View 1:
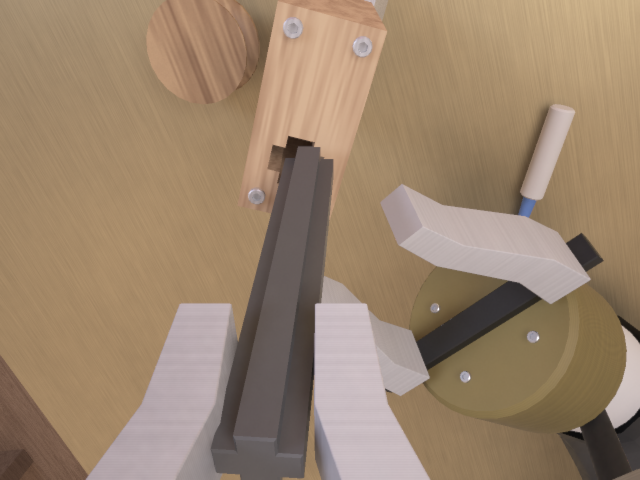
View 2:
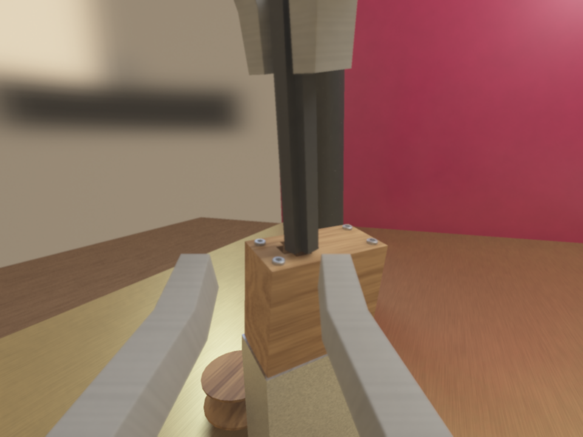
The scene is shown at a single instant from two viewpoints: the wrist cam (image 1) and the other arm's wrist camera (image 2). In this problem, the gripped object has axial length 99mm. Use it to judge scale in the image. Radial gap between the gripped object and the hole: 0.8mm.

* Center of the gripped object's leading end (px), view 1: [309, 167]
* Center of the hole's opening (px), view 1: [295, 163]
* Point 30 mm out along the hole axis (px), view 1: [290, 208]
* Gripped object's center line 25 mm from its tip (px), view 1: [302, 212]
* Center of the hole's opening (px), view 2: [295, 247]
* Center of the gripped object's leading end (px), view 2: [301, 247]
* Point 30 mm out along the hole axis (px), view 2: [299, 185]
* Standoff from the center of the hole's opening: 2 mm
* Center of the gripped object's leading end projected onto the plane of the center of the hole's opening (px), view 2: [301, 251]
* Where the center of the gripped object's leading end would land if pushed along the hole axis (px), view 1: [309, 164]
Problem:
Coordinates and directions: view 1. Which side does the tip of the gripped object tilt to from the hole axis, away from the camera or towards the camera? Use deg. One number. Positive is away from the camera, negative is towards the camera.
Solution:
-5.5
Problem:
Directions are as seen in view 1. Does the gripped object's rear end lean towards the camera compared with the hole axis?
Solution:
No
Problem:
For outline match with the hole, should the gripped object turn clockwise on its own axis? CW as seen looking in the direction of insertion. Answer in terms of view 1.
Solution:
Yes
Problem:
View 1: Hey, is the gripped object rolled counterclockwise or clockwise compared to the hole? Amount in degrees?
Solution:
Counterclockwise, 14.4°
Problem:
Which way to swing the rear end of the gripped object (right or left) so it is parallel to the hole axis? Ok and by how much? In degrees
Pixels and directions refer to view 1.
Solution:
Right, 3.0°
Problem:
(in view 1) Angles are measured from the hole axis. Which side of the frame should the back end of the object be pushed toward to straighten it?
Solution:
Right
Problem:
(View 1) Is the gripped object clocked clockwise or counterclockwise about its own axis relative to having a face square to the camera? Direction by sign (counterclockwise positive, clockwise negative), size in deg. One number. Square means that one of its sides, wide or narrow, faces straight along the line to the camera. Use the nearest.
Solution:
+9.6
